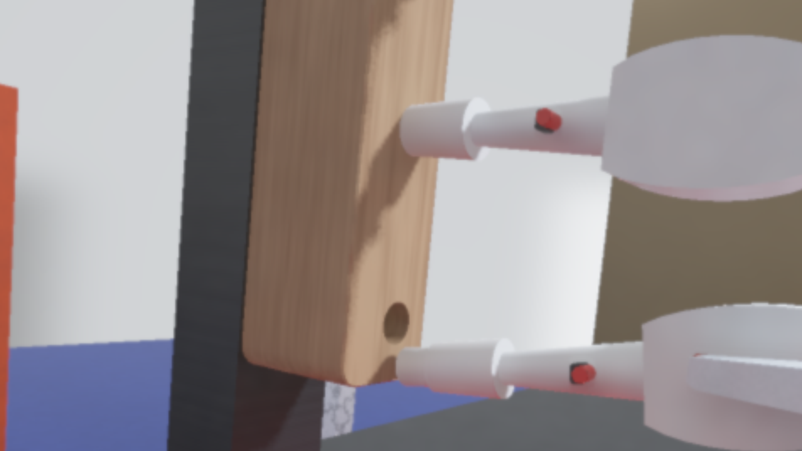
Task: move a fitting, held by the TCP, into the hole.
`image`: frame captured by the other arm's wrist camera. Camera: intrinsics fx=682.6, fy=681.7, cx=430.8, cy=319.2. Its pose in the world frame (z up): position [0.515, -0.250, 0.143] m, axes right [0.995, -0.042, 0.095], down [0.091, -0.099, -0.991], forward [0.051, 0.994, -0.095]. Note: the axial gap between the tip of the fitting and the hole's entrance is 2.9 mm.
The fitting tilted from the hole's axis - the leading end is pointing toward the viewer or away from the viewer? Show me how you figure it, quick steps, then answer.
If it were straight, the fitting would be seen about 56° from end-on
It's seen about 58° from end-on
Its rear end leans 58 - 56 = 2° away from the viewer, so its leading end points toward the viewer
Answer: Toward
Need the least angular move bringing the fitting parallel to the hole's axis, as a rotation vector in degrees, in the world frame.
[5, 7, -4]
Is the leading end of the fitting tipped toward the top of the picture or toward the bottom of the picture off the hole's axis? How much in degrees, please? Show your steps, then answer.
Leading end at (405, 366)
50 mm back along its center line: (661, 371)
If it were straight, that would be at (654, 418)
The difference has a component of 47.5 px toward the top of the picture
At about 6.09 px/mm, that's 47.5 / 6.09 = 7.8 mm
Its rear end leans asin(7.8 / 50) = 9° that way, so its leading end points toward the bottom of the picture
Answer: Down, 9 deg
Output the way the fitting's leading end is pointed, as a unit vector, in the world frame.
[-0.84, 0.53, -0.15]
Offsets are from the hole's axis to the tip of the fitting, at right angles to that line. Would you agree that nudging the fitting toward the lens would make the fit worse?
No
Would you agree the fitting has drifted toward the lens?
No
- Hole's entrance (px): (396, 323)
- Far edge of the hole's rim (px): (408, 326)
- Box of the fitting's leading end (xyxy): [395, 347, 415, 385]
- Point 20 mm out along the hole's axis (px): (482, 337)
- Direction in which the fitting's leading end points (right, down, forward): [-0.87, 0.02, 0.50]
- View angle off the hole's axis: 54 deg
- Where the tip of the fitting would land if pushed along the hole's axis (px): (393, 364)
